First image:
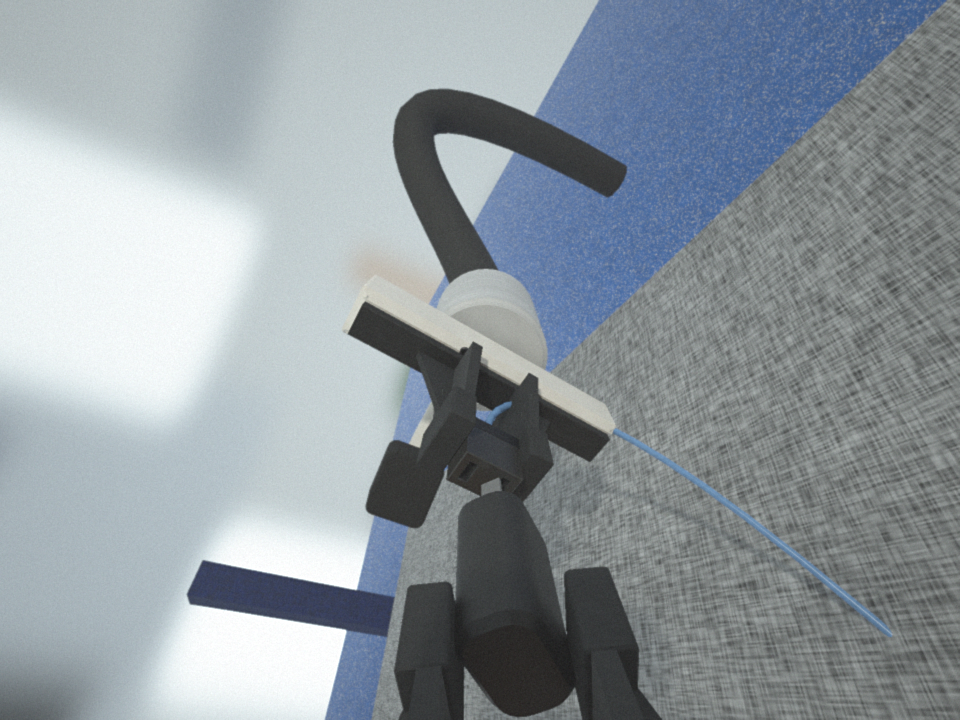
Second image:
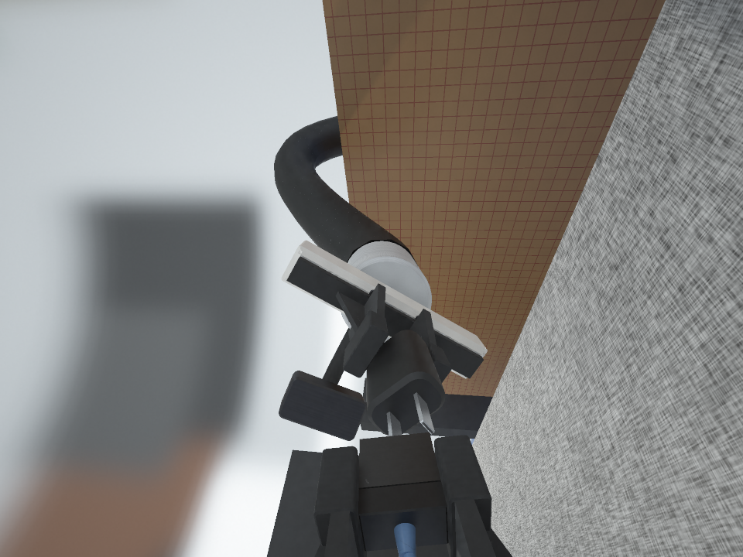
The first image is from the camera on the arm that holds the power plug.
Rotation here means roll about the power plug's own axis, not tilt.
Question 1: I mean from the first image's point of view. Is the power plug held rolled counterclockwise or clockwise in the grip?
Counterclockwise
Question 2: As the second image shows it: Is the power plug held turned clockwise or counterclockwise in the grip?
Clockwise
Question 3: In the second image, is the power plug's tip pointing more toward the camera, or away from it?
Toward
